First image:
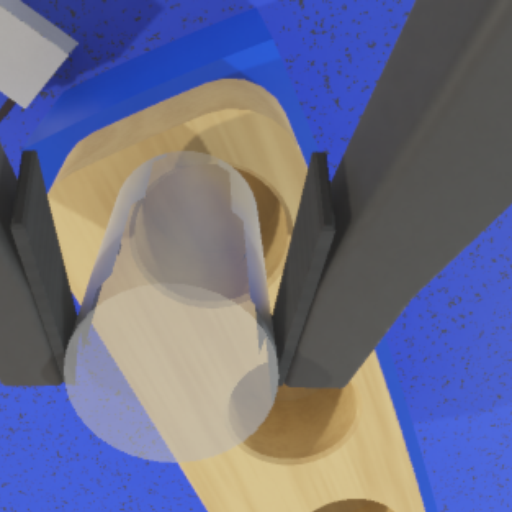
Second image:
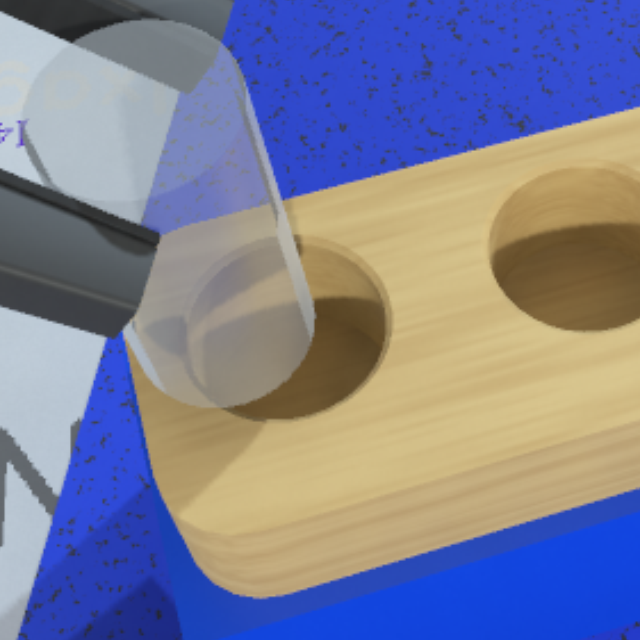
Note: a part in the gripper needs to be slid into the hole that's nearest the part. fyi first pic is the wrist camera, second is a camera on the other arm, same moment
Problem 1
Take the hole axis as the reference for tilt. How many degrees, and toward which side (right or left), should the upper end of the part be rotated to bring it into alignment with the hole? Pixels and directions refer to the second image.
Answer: 2° to the right
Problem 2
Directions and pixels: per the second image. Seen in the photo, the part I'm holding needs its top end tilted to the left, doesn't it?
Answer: No
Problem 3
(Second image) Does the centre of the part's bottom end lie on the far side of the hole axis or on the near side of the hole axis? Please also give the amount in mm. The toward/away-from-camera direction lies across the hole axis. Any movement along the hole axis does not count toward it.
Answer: 1 mm to the near side
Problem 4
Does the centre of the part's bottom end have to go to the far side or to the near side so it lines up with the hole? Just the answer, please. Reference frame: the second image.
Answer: far side
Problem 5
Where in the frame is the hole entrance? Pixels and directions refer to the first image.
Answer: [211, 237]
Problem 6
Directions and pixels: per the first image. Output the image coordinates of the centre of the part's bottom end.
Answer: [185, 216]
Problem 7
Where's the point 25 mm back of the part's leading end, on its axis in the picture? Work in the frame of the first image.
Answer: [180, 277]
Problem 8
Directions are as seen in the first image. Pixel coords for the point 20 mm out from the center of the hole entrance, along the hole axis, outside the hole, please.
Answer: [211, 288]
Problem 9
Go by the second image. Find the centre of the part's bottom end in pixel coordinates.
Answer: [226, 329]
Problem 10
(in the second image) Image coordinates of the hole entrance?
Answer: [285, 325]
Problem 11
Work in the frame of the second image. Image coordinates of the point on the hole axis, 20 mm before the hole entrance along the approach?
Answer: [265, 253]
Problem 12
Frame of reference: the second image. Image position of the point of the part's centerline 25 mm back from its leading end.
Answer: [187, 235]
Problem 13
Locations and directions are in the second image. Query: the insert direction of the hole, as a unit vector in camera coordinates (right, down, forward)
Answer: [0.00, 0.52, 0.86]
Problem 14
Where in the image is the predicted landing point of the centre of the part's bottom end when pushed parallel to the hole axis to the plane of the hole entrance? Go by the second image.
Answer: [233, 348]
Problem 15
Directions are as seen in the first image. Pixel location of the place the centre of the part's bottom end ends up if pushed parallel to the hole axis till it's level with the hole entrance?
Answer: [186, 204]
